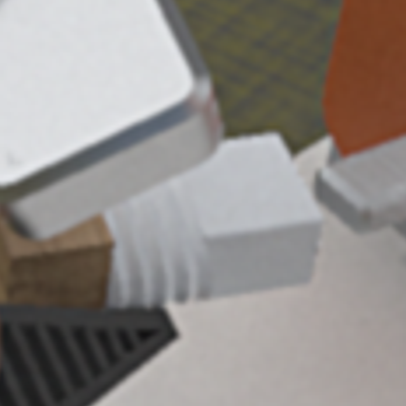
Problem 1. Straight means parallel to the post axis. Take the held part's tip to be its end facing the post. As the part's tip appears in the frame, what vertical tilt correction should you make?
Tip tilted up
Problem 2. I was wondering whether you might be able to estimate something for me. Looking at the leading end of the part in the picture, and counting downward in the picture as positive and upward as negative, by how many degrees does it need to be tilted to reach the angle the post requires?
-11.1°
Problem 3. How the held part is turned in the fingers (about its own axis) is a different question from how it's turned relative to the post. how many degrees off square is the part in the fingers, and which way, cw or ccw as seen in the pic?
29.0° ccw
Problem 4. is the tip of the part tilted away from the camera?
no
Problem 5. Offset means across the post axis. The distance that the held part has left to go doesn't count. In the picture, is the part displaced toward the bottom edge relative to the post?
No
